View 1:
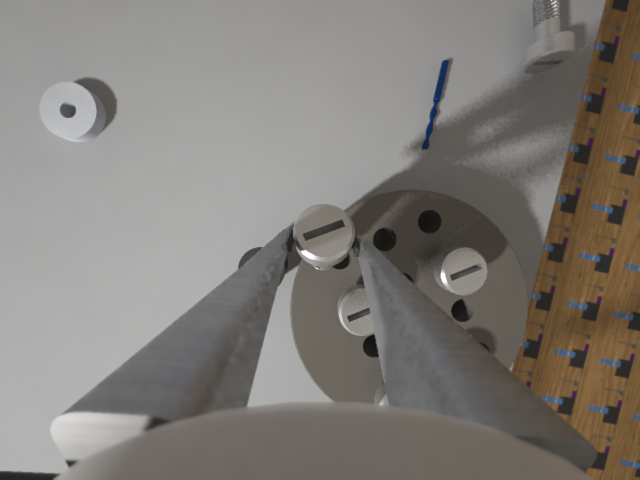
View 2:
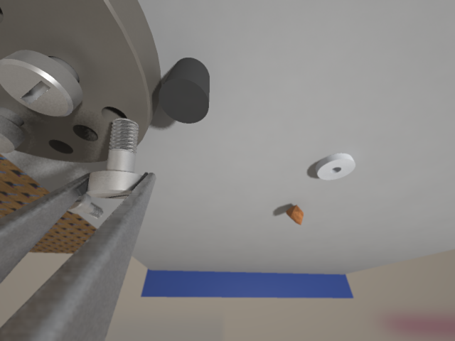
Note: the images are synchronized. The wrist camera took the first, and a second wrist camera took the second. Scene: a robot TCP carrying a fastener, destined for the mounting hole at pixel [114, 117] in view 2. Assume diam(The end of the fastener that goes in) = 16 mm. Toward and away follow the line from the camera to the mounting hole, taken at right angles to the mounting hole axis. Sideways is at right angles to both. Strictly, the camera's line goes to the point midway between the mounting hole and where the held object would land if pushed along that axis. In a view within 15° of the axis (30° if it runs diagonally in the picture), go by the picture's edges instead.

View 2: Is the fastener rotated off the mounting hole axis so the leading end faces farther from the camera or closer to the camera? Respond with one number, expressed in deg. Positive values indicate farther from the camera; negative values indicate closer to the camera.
-15

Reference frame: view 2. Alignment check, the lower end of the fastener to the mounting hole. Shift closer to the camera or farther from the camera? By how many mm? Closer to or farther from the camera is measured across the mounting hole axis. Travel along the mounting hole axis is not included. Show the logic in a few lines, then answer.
Leading end at [126, 123], mounting hole at [114, 117]
Gap along the axis ≈ 9.3 mm
Pushed straight in, it lands at [130, 115]
Its miss has a component of 9.1 px closer to the camera
Scale that way ≈ 0.98 px/mm
Offset = 9.1 / 0.98 = 9.3 mm
=> farther, 9.3 mm

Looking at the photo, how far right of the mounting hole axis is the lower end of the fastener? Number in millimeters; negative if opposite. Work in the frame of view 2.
7.8
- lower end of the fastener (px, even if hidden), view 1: [322, 259]
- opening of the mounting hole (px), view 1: [339, 257]
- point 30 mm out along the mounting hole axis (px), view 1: [344, 262]
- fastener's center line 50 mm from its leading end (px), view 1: [324, 230]
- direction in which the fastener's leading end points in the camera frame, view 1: [-0.01, 0.35, 0.94]
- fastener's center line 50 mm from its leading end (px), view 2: [117, 196]
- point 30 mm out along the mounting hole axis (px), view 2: [95, 146]
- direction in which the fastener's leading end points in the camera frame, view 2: [-0.04, -0.97, 0.26]
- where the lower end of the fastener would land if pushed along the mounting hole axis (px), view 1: [322, 257]
